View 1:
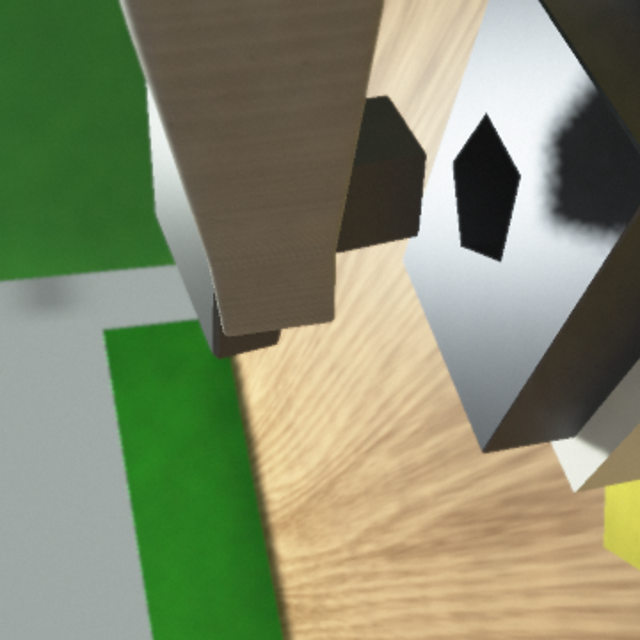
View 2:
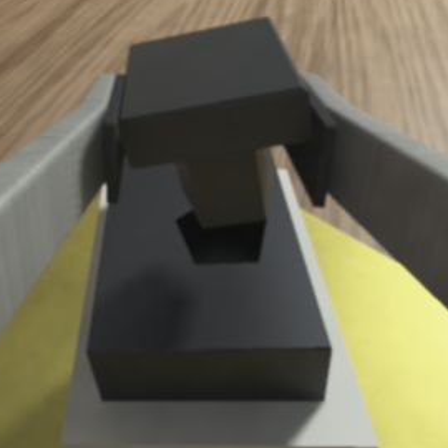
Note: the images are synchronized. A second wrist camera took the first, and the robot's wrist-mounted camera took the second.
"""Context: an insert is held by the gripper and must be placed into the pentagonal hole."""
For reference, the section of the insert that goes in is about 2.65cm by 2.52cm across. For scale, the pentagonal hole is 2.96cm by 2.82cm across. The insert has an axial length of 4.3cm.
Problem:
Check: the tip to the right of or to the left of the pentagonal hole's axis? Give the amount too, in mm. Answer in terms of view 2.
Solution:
Right, 3 mm
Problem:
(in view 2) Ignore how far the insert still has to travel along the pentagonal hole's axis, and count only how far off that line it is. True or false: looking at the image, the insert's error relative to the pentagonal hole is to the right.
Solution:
True
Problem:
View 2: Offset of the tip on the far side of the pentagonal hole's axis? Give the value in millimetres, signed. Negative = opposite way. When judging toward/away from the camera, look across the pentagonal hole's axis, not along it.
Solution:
-5
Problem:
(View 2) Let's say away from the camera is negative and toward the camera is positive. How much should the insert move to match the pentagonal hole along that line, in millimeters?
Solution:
-5 mm
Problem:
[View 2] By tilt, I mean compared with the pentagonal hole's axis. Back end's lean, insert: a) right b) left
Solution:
b
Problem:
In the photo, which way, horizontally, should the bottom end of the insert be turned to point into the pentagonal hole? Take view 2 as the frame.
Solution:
Left
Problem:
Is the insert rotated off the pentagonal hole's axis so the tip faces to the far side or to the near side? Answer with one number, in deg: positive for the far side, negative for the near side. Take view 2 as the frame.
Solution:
-1
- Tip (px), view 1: (397,171)
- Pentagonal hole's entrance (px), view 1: (482,193)
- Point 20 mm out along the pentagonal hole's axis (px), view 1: (392,199)
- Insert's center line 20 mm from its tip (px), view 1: (302,188)
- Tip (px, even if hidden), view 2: (229,195)
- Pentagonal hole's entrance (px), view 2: (222,229)
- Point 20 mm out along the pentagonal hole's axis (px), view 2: (220,181)
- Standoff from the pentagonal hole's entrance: 20 mm
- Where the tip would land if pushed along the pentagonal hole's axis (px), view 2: (231,243)
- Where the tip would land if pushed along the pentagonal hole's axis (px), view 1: (487,165)
